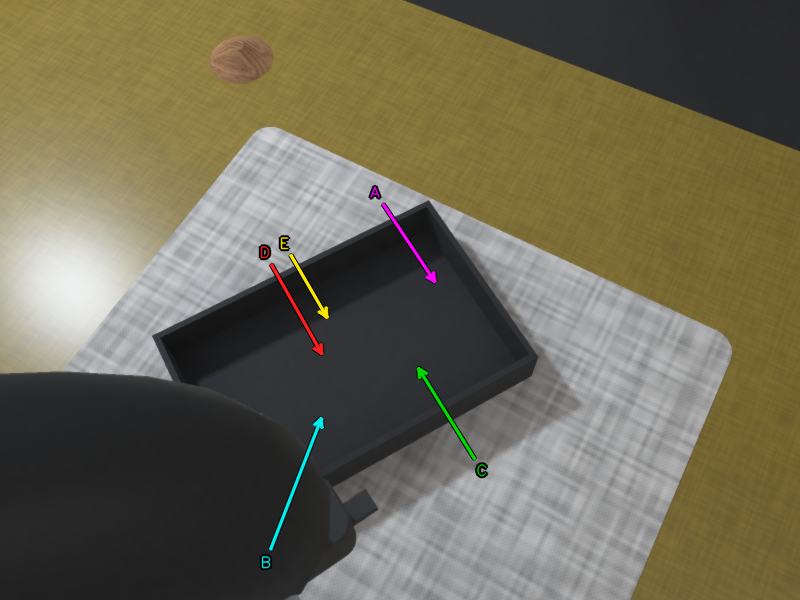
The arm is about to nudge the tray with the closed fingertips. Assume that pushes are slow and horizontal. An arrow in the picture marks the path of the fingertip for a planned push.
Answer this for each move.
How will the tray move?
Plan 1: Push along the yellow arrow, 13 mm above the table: It slides along with almost no turn.
